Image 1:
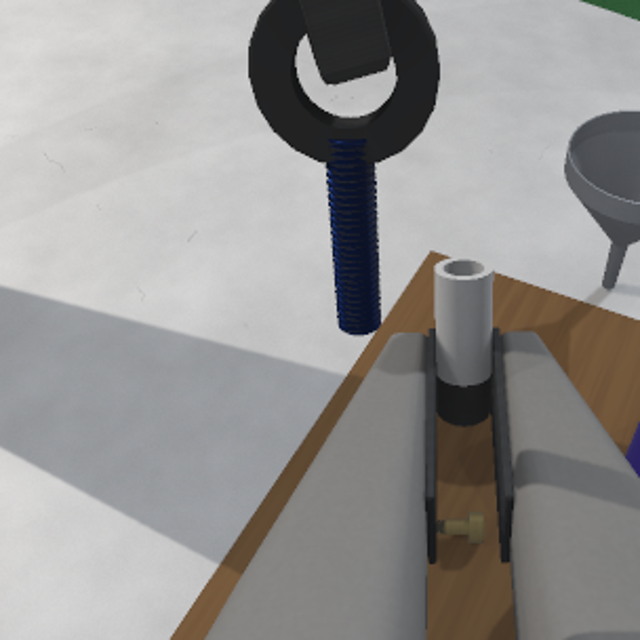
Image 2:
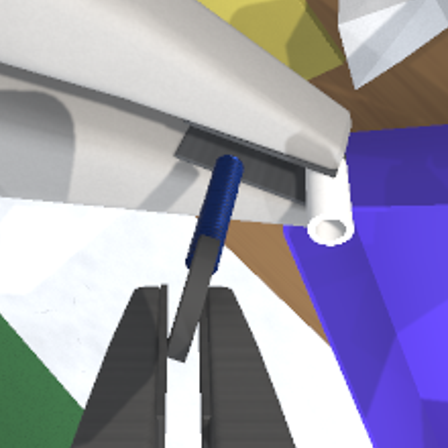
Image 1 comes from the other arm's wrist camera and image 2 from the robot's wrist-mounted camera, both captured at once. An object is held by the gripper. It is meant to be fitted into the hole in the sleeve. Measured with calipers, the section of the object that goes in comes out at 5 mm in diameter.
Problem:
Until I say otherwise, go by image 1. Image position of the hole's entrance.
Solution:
(463, 267)

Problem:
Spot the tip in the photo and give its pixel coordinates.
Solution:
(359, 324)

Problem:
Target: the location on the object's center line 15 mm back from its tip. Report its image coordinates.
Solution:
(352, 201)

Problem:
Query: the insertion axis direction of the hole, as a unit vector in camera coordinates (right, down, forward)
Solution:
[0.03, 0.87, 0.49]

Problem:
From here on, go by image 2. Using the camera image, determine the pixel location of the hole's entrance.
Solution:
(330, 229)

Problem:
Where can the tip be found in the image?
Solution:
(229, 165)

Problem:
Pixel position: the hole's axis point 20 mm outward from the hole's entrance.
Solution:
(337, 322)

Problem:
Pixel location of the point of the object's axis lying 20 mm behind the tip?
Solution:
(204, 255)

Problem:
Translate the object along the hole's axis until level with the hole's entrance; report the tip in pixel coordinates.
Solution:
(230, 156)

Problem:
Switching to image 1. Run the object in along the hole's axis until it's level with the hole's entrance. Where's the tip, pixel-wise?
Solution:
(361, 341)

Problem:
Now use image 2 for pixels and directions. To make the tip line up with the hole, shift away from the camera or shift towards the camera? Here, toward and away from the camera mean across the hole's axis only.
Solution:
away

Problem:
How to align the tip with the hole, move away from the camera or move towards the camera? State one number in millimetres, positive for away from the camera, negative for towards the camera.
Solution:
17.4

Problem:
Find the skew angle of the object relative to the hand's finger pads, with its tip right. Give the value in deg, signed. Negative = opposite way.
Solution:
13

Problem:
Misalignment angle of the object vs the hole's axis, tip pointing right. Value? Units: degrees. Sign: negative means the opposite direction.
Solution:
8

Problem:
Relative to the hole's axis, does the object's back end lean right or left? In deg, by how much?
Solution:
8 degrees left

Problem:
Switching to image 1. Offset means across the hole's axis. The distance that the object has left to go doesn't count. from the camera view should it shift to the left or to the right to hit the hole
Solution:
to the right
